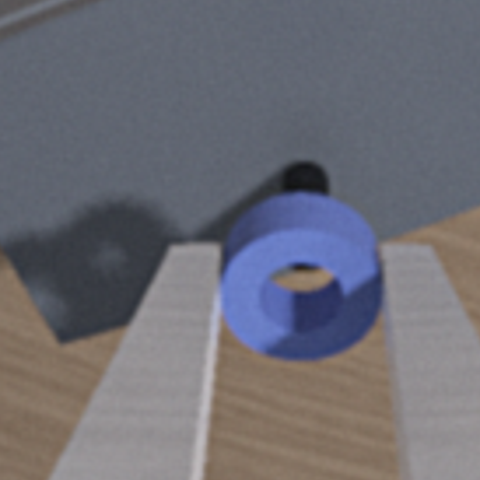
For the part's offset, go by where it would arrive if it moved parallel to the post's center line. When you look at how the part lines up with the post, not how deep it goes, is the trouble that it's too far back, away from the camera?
No
